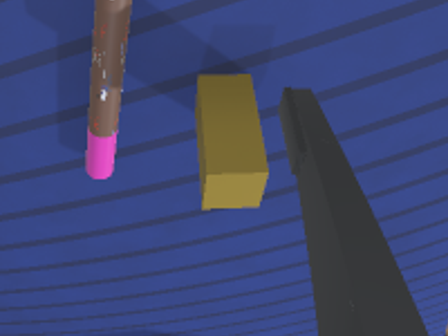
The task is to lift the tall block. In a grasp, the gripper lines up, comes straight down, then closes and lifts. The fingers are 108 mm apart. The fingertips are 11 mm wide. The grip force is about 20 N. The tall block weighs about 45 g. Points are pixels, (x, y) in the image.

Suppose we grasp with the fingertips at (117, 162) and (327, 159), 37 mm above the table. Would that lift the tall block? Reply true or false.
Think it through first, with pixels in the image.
Way in: clear.
The fingers overlap it by 25 mm from their tips.
Width at the pads: 27 mm
Once gripped, the pads press on it head-on.
Weight: about 45 g
Center of mass: (227, 139), 12 mm horizontally from the middle of where it's gripped
The pads can hold that.
Answer: true
